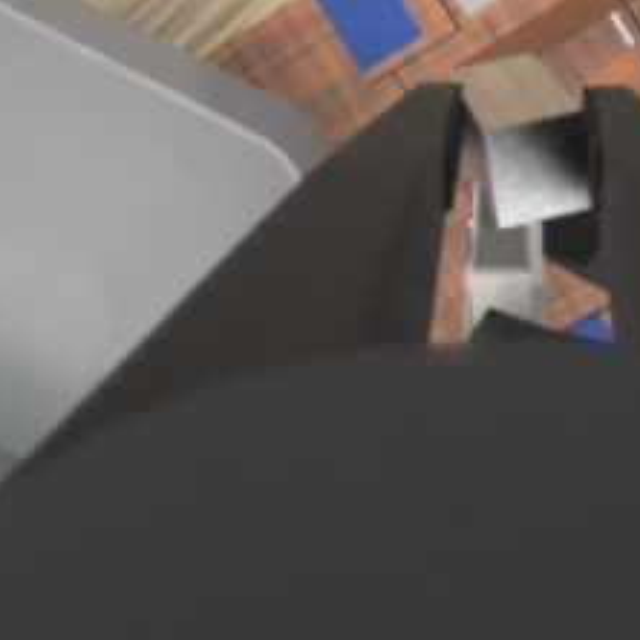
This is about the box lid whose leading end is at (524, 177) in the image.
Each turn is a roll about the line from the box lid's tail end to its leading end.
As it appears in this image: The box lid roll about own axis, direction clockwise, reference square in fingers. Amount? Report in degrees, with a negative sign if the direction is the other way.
-14
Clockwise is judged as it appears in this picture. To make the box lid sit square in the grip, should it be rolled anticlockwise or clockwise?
Clockwise
